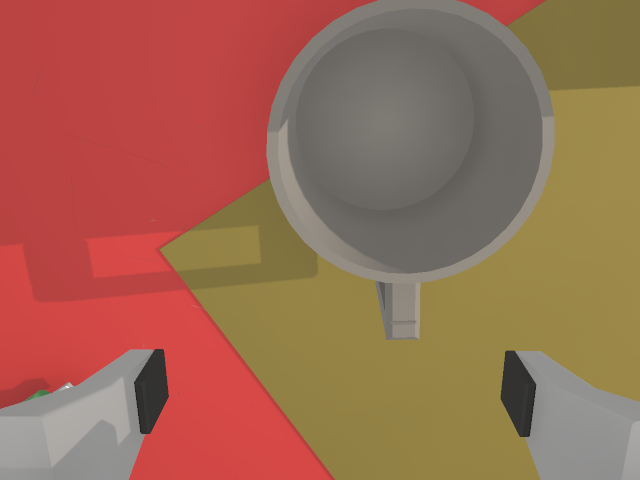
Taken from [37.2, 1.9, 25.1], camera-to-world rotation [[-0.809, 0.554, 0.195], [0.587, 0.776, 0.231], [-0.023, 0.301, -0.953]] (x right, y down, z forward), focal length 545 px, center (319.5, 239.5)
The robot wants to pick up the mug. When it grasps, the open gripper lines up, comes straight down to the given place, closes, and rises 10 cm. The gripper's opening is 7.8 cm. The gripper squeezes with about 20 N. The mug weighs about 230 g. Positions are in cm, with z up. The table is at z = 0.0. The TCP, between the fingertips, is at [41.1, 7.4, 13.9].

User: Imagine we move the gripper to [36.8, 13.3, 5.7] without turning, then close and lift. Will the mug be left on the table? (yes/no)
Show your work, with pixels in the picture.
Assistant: Open fingertips: [410, 313] and [614, 313]
Their height above the table: 5.7 cm
Way in: a finger hits the mug at [414, 319].
Answer: yes
